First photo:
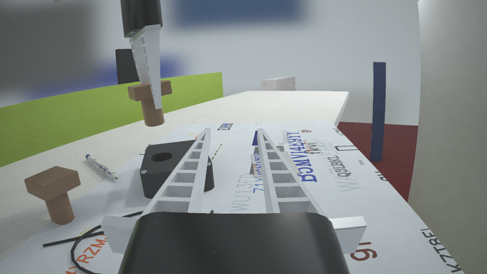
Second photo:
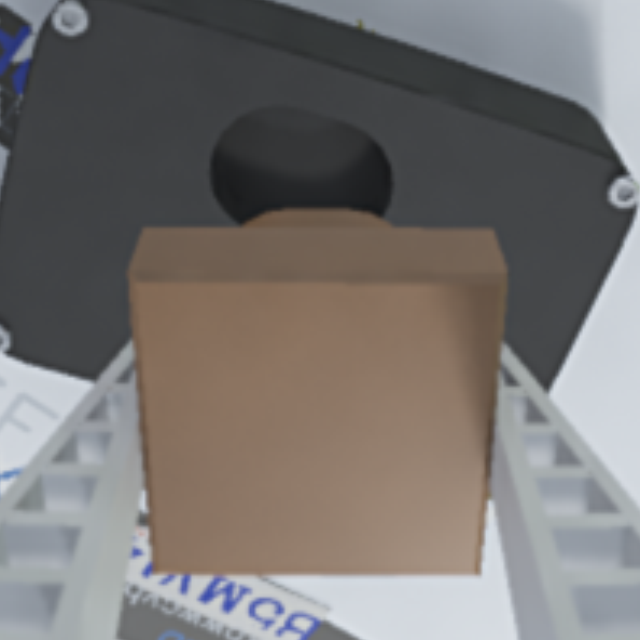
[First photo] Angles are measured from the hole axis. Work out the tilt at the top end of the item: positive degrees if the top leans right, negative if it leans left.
-4°
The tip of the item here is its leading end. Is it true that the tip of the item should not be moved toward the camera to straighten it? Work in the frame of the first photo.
No
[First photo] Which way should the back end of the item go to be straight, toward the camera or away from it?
Away from the camera, by 2°.
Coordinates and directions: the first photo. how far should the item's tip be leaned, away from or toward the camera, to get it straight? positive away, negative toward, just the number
-2°
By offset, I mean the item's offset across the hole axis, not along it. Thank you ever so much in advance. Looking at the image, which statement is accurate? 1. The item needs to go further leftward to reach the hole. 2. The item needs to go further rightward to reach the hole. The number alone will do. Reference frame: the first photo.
2
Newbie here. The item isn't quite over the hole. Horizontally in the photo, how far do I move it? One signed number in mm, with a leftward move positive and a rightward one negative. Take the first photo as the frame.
-2.4 mm
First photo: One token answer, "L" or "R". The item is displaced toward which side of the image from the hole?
L
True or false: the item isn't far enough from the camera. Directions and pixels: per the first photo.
False
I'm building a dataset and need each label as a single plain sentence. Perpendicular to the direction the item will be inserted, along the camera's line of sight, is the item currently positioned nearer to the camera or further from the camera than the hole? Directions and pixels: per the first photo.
It is positioned further from the camera.
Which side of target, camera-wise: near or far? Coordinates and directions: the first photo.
Far.
